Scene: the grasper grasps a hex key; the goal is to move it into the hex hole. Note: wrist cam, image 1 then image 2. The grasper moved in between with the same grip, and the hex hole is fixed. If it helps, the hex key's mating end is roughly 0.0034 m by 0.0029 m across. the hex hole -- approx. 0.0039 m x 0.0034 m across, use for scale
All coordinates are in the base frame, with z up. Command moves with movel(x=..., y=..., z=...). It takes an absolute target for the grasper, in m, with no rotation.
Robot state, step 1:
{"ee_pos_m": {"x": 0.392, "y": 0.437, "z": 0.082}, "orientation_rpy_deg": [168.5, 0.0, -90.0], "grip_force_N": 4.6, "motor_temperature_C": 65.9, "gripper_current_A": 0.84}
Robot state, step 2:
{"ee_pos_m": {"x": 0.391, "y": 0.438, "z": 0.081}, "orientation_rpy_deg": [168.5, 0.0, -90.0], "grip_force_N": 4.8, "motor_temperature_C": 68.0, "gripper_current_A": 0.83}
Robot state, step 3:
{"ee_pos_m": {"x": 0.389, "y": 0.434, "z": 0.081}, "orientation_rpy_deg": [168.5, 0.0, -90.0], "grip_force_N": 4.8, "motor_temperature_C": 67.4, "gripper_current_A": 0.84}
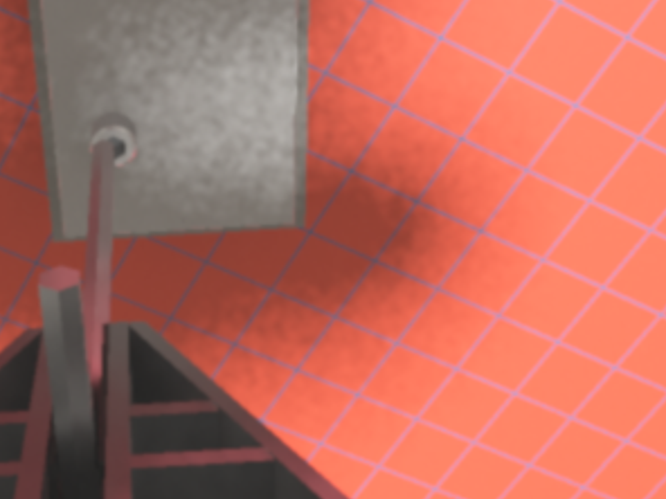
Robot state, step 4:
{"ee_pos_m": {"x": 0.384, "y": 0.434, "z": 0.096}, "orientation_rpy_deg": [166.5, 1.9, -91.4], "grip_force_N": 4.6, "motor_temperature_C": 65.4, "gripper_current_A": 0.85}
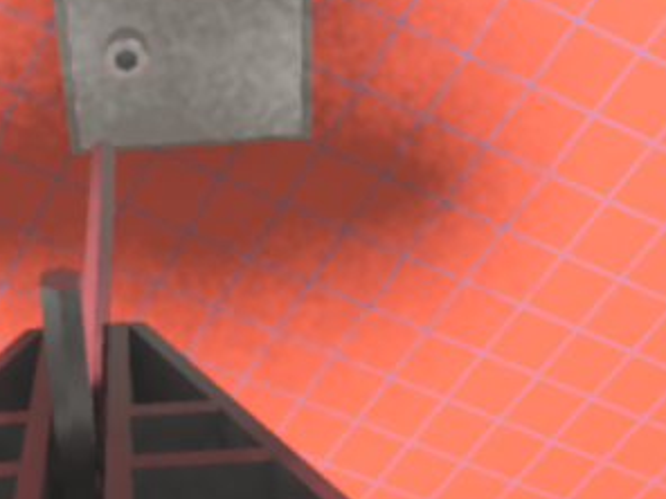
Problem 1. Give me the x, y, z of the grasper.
{"x": 0.384, "y": 0.434, "z": 0.096}
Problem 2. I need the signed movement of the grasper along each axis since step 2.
{"x": -0.007, "y": -0.004, "z": 0.015}
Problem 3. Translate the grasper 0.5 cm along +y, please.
movel(x=0.384, y=0.439, z=0.096)
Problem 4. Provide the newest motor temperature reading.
65.4 C
